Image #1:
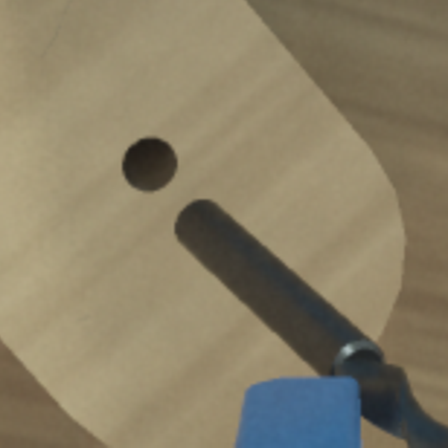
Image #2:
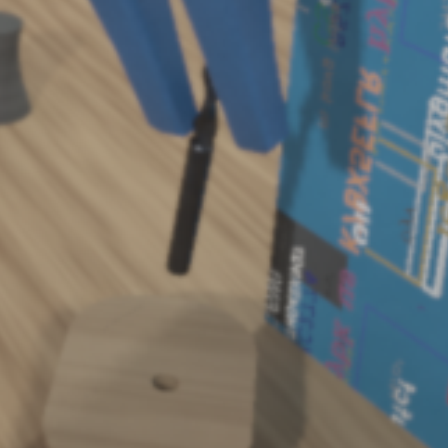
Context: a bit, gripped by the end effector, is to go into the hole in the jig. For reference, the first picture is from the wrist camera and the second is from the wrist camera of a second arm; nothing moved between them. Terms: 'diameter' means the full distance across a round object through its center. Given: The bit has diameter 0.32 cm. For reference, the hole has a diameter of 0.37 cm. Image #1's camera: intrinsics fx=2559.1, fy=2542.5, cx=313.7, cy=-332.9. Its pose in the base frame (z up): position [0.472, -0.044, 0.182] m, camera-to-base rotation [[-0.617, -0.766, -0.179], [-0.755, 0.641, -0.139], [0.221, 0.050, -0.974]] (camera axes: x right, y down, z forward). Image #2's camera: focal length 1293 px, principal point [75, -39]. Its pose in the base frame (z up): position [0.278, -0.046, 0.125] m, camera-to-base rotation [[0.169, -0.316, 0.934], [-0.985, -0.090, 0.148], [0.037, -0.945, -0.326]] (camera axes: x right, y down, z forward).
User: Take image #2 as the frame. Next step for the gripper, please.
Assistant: Swing the bit's rear end 5° left and 14° away from the camera, pivoting on its leading end. Move the bit 1 mm left. Then guide it straight in.
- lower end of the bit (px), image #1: [197, 222]
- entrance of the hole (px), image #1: [149, 164]
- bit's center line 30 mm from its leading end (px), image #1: [434, 439]
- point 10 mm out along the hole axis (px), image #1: [175, 202]
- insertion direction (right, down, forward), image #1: [-0.22, -0.05, 0.97]
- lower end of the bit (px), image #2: [177, 268]
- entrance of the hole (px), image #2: [165, 382]
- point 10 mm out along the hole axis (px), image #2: [169, 318]
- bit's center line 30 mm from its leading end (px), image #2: [212, 87]
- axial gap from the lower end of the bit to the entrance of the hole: 17 mm
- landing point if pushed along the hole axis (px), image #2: [169, 381]
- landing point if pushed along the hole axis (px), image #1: [151, 154]

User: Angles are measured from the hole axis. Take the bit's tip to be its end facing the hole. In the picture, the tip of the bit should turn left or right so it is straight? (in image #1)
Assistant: right

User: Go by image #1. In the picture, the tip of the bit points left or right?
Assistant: left

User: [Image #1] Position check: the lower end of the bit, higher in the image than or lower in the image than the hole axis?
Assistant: higher
